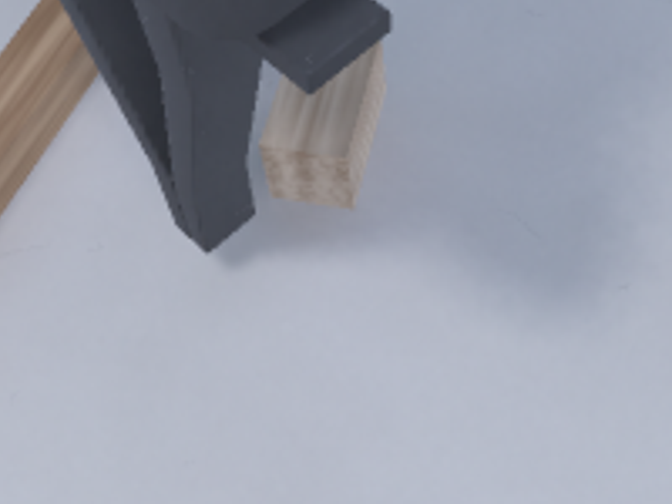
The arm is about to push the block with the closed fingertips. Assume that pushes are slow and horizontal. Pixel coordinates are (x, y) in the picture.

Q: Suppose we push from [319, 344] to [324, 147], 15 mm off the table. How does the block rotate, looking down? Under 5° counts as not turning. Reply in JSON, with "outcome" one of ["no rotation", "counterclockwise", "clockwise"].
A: {"outcome": "no rotation"}
